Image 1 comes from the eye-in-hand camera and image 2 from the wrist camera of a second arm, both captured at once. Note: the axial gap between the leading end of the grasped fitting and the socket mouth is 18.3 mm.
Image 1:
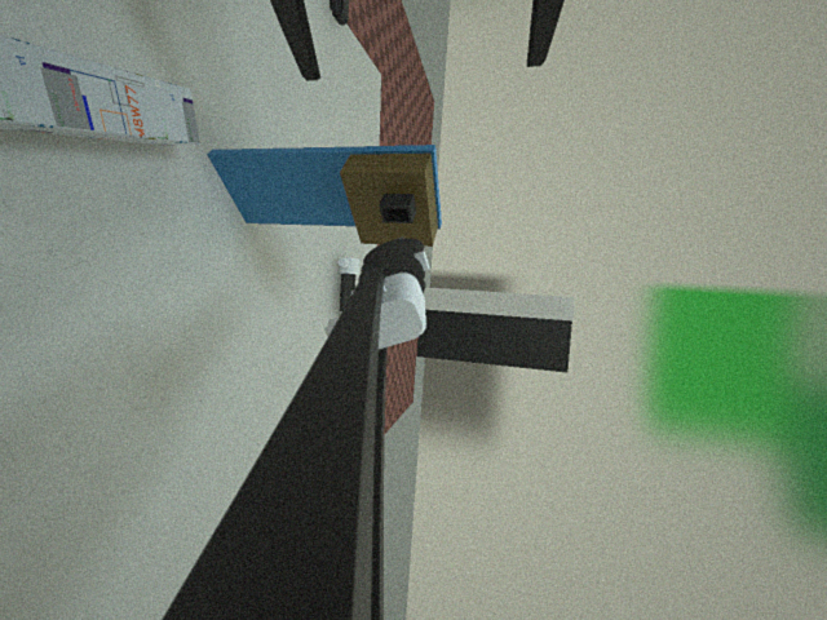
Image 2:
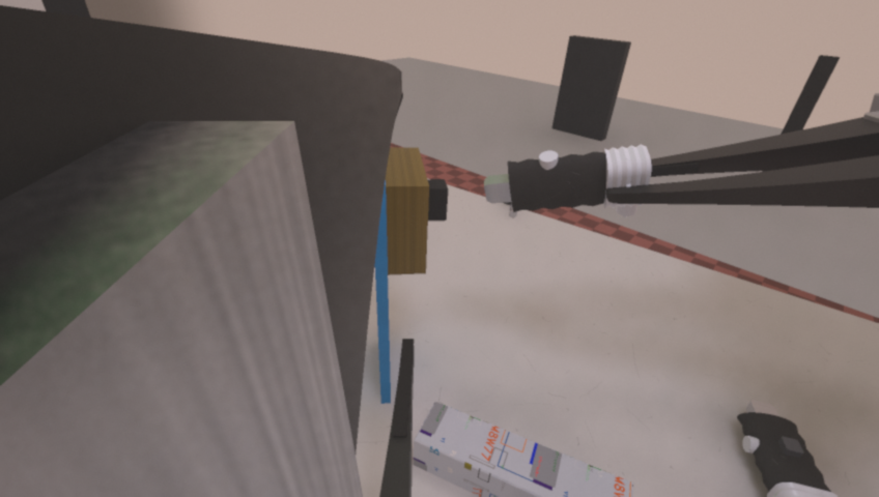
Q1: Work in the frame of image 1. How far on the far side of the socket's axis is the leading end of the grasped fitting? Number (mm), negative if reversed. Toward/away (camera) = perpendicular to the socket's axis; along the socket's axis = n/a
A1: 1
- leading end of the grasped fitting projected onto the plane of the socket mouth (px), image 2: (445, 190)
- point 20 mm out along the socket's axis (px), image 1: (385, 242)
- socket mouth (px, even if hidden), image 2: (445, 199)
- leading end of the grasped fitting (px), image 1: (394, 244)
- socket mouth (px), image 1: (395, 215)
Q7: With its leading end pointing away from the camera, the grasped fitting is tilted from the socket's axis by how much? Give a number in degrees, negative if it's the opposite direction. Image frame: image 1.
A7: 22
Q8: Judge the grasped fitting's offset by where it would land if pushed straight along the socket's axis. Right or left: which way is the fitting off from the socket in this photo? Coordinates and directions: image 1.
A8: It's off to the right.
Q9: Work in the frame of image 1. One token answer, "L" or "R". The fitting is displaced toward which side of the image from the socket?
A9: R
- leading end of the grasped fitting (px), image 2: (485, 190)
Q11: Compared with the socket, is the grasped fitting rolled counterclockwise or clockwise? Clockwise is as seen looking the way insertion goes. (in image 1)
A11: counterclockwise
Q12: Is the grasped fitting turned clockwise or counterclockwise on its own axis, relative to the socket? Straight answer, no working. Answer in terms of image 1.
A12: counterclockwise
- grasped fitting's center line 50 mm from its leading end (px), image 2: (604, 179)
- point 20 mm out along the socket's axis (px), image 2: (490, 199)
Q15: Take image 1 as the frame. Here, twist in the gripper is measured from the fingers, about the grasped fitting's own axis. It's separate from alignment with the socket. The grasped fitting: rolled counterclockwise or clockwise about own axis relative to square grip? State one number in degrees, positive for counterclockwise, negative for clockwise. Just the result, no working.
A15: 19
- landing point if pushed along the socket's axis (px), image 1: (402, 219)
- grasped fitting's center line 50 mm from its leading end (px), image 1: (387, 300)
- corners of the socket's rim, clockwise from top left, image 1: (382, 208), (407, 208), (409, 221), (384, 220)
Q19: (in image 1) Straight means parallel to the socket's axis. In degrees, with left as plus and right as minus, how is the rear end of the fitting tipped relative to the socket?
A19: -4°
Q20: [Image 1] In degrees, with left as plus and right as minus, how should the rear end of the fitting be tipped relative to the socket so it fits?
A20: +4°
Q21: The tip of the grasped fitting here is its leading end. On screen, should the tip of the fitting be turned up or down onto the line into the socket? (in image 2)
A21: up
